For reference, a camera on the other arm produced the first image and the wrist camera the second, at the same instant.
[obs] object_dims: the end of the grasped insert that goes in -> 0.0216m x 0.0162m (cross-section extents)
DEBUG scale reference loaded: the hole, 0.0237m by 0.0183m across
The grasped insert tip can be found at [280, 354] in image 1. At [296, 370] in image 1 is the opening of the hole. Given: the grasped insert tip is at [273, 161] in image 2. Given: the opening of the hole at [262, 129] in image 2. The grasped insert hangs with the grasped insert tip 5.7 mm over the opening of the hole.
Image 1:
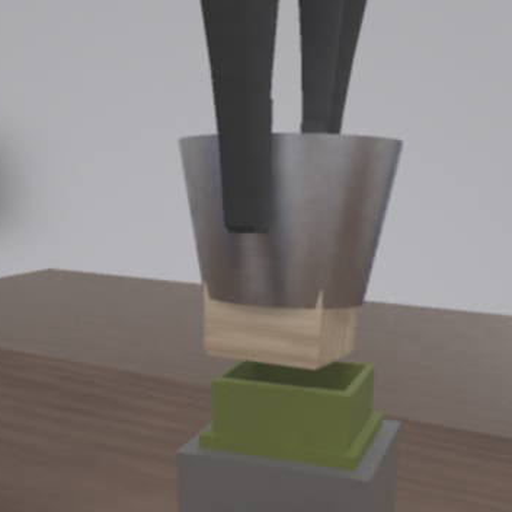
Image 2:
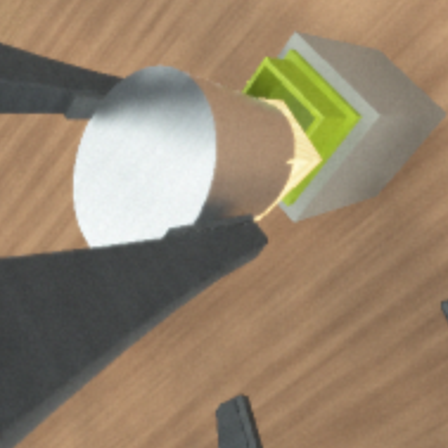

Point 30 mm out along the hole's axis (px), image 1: [300, 208]
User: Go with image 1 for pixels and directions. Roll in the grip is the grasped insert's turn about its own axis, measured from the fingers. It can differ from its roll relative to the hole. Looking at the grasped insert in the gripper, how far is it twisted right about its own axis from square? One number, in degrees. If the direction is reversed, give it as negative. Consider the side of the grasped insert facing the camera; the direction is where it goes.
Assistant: -7.9
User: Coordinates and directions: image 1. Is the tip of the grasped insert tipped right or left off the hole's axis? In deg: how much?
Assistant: Left, 1.1 deg
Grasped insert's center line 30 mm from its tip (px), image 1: [286, 175]
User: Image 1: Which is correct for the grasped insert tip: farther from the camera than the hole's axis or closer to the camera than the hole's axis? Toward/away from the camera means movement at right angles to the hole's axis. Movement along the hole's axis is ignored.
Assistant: Closer
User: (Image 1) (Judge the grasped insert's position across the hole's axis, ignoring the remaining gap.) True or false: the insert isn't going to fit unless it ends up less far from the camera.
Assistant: False
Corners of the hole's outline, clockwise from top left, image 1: [221, 377], [255, 353], [366, 364], [344, 391]
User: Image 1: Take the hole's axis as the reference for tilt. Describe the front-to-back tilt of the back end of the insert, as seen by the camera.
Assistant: Leaning away from the camera
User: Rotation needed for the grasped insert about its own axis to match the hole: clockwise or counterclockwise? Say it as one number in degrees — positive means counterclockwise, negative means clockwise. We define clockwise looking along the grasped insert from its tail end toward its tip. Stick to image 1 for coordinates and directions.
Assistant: 7.9
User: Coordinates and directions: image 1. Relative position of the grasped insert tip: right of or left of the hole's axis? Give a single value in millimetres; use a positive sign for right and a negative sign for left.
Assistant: -3.0
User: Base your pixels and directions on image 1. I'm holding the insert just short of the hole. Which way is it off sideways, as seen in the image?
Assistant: Left.
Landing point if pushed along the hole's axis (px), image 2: [288, 159]
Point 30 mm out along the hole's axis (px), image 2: [163, 134]
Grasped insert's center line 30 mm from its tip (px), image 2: [163, 167]
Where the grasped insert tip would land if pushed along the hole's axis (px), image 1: [279, 385]
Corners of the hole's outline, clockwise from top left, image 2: [264, 65], [315, 118], [259, 193], [213, 140]
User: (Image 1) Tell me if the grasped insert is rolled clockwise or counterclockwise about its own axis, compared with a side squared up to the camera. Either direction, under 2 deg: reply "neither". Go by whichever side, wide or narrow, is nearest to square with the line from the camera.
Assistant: Clockwise
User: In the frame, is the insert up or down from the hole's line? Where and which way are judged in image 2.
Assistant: It's down from the line in the frame.
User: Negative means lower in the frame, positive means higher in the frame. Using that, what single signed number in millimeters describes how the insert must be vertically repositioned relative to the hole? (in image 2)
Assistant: +7.3 mm
